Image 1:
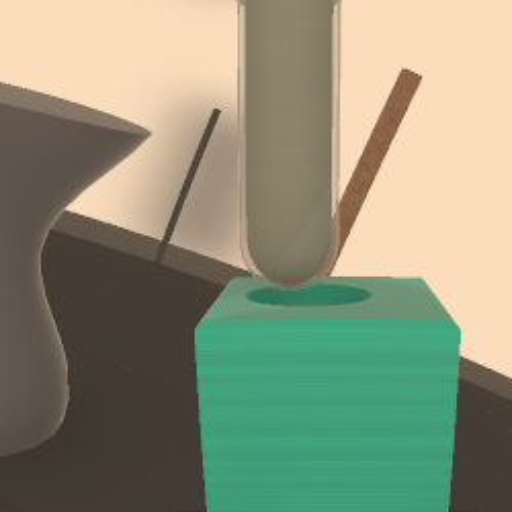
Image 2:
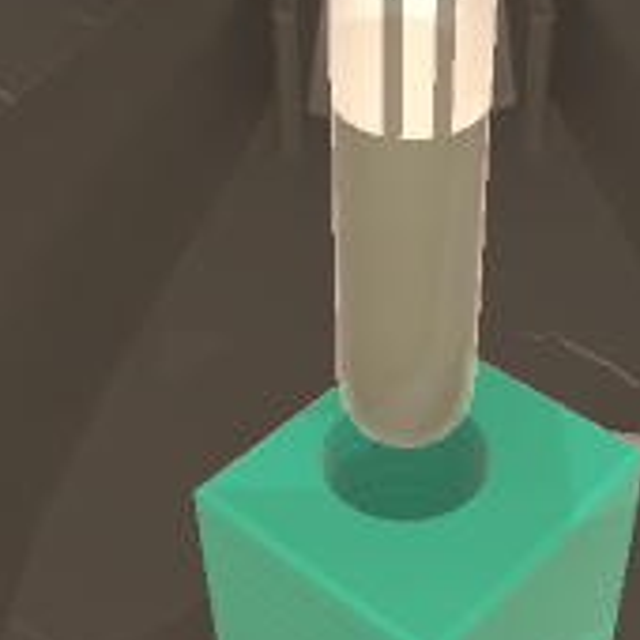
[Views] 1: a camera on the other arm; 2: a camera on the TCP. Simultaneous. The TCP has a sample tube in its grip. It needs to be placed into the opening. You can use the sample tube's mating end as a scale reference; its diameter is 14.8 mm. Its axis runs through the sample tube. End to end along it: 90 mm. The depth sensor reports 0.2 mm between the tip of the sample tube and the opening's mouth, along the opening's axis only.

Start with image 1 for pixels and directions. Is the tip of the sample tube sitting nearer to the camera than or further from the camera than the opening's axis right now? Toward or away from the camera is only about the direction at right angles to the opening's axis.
further
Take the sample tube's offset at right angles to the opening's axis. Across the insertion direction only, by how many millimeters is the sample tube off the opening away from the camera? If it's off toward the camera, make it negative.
+3.6 mm
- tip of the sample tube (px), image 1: (289, 289)
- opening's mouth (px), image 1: (308, 294)
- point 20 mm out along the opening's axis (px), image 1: (307, 159)
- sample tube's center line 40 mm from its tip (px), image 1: (288, 28)
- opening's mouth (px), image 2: (405, 456)
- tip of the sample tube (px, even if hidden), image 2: (405, 425)
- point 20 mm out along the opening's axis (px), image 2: (406, 322)
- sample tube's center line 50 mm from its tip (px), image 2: (411, 40)
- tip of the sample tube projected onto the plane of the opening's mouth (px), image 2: (405, 426)
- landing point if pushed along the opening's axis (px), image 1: (289, 290)
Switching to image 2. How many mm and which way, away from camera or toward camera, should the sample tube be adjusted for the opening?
4.6 mm toward the camera.
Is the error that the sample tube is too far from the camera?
Yes
